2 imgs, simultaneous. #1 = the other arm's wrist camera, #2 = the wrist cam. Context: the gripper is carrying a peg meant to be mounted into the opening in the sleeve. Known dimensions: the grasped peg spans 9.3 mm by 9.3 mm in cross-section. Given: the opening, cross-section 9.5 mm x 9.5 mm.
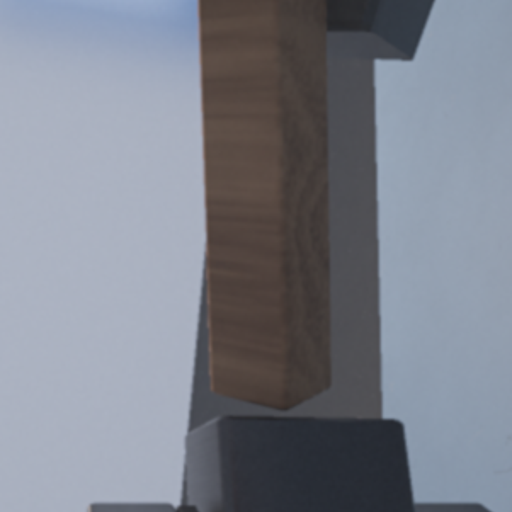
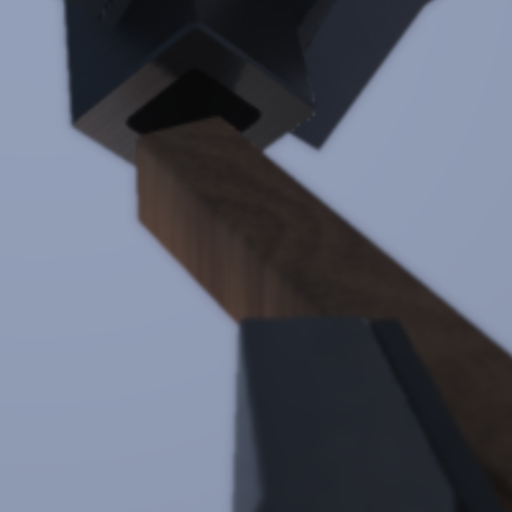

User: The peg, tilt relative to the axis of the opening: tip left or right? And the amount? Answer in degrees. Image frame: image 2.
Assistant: Left, 25°
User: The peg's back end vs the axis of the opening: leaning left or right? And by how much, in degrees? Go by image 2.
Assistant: Right, 25°
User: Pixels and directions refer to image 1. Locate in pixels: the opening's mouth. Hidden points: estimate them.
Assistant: (284, 427)
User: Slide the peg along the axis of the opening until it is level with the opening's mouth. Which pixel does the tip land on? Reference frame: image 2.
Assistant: (173, 136)
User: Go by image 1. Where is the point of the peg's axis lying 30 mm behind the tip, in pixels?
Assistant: (263, 111)
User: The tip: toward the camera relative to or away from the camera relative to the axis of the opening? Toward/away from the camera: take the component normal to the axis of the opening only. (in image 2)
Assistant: Away
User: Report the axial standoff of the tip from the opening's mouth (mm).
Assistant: 4 mm
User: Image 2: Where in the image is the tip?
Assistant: (177, 167)
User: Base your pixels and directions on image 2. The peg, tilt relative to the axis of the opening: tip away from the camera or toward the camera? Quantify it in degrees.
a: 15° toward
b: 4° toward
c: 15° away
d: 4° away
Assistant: c
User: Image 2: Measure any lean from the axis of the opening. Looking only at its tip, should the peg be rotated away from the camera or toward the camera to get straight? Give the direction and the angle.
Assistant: Toward the camera, 15°
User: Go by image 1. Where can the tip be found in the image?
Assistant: (270, 391)
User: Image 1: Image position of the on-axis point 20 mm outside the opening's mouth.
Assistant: (268, 242)
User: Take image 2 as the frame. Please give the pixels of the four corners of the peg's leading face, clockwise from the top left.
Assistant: (137, 138), (216, 118), (216, 196), (139, 217)
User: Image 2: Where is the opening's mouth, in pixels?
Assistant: (193, 118)
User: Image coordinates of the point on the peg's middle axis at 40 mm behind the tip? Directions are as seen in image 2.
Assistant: (453, 422)
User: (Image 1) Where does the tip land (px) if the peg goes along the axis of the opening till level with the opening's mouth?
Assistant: (274, 430)
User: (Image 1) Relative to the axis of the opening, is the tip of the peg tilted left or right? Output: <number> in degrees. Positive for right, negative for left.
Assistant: -3
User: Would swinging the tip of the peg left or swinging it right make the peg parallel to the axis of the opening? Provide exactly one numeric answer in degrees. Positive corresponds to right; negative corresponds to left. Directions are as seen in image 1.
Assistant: 3
